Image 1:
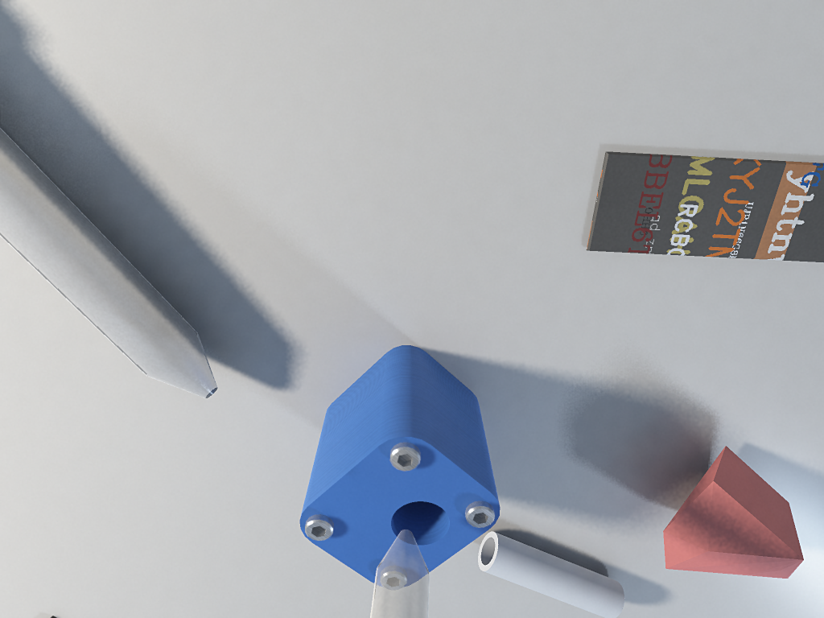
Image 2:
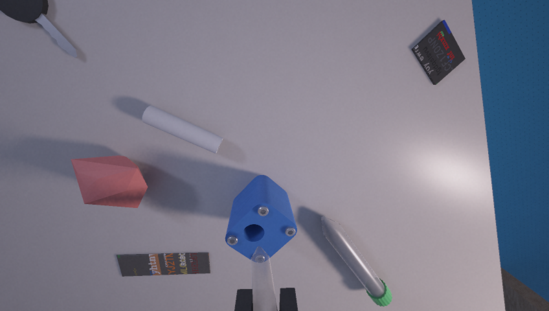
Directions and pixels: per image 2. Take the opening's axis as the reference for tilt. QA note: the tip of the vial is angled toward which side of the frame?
Left

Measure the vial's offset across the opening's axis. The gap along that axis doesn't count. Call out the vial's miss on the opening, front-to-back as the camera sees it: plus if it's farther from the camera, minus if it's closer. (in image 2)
+4.7 mm

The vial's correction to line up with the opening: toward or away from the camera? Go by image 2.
Toward

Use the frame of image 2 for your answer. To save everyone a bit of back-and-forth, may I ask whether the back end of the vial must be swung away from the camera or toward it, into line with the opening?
Away

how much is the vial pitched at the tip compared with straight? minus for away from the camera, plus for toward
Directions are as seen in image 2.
-4°

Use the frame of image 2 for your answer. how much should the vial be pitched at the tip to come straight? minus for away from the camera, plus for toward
+4°

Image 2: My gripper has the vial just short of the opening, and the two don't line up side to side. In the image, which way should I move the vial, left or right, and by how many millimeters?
Left, 3.3 mm
